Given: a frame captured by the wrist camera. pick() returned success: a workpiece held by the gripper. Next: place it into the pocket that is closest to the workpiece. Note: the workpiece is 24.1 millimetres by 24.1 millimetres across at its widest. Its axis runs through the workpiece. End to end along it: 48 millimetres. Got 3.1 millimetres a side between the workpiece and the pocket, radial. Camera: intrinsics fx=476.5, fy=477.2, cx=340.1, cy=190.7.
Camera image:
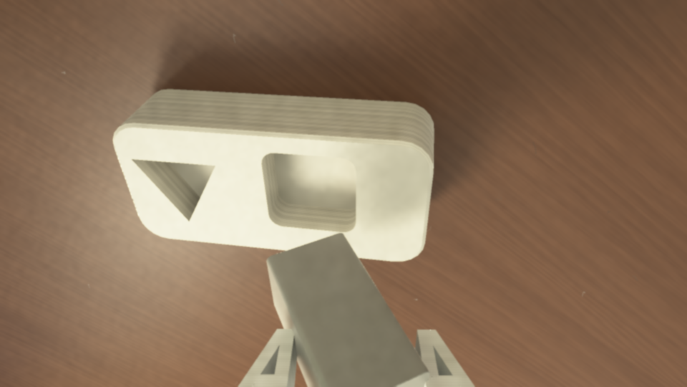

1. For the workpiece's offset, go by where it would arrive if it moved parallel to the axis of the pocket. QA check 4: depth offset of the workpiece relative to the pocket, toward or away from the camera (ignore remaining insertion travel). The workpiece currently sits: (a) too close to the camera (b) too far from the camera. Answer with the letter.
b
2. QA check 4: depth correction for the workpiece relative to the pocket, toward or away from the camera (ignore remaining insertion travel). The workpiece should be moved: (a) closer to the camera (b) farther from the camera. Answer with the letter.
a
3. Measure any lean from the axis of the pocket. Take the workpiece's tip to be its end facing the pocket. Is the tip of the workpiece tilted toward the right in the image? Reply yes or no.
no
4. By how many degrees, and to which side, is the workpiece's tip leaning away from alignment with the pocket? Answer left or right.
33 degrees, left
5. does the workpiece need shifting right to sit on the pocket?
no
